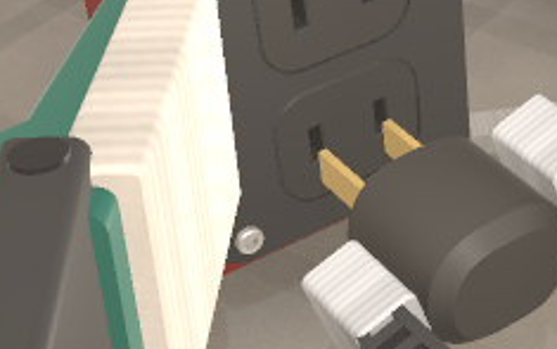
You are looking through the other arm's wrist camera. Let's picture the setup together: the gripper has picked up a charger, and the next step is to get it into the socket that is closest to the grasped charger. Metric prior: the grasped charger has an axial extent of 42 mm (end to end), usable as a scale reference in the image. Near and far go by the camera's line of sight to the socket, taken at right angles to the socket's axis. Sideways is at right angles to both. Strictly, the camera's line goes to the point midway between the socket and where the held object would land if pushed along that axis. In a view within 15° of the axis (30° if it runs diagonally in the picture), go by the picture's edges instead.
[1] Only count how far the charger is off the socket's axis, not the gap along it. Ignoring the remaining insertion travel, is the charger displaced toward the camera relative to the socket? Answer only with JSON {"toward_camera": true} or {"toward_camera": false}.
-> {"toward_camera": true}
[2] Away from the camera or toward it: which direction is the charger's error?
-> Toward the camera.
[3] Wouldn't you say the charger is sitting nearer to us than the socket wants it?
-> Yes
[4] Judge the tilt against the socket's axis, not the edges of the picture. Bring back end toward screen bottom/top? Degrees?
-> Toward screen bottom, 2°
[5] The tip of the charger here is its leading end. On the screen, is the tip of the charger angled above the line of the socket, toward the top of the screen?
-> No
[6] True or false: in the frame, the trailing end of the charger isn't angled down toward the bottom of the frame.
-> True
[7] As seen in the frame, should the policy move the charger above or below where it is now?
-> Above
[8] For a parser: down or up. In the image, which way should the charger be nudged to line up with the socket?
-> up
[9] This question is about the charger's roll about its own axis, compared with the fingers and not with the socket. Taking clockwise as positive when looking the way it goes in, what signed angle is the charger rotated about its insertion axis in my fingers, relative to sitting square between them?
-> 16°
